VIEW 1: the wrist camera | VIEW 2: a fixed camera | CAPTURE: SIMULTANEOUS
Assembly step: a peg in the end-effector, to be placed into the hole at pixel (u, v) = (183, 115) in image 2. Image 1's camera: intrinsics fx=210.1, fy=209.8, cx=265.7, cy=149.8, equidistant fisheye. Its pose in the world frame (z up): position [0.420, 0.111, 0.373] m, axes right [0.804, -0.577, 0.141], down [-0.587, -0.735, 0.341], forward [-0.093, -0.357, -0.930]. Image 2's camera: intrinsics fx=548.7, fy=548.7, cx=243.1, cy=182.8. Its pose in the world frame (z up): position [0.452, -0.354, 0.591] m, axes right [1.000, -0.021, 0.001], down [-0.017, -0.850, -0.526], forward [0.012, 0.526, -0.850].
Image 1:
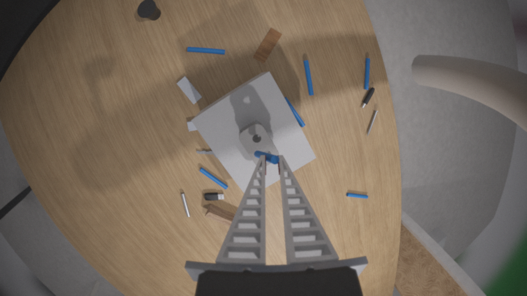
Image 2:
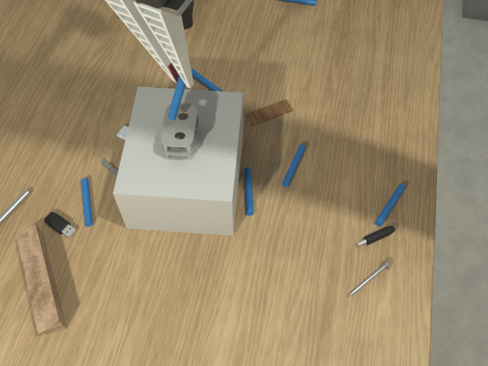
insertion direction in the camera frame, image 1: [-0.14, -0.34, 0.93]
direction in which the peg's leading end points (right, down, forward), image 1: [-0.31, -0.07, 0.95]
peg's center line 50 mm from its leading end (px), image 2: (181, 82)
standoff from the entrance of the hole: 14.0 mm

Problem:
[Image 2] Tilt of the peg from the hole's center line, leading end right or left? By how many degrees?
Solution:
left, 18°

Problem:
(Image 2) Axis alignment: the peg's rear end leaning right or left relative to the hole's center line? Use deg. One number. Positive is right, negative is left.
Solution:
+18
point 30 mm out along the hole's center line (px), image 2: (180, 98)
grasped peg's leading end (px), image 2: (172, 117)
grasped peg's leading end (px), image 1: (257, 153)
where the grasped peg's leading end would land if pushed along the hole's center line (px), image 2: (173, 125)
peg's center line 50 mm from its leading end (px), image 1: (270, 158)
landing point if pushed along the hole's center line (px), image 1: (256, 150)
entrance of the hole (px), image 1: (256, 138)

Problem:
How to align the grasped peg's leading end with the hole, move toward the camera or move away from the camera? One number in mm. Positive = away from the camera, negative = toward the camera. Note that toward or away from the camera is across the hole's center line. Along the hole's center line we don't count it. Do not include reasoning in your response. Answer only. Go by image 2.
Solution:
+10.7

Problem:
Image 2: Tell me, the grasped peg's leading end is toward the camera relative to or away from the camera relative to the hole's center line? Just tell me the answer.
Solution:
toward

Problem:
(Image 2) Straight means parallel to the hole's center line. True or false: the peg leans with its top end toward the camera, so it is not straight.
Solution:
False

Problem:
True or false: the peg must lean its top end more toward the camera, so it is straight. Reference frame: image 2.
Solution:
True
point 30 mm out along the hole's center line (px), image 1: (259, 146)

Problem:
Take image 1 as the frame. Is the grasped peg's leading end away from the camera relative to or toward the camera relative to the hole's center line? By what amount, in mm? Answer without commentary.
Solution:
away, 15.3 mm
